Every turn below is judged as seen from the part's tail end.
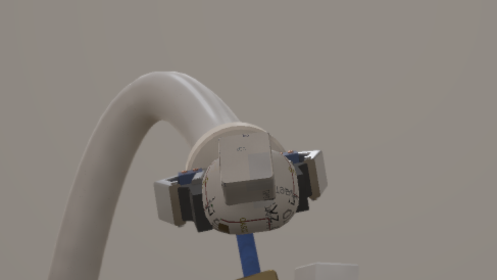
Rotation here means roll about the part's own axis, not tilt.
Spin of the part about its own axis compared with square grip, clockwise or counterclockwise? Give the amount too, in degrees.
5° counterclockwise
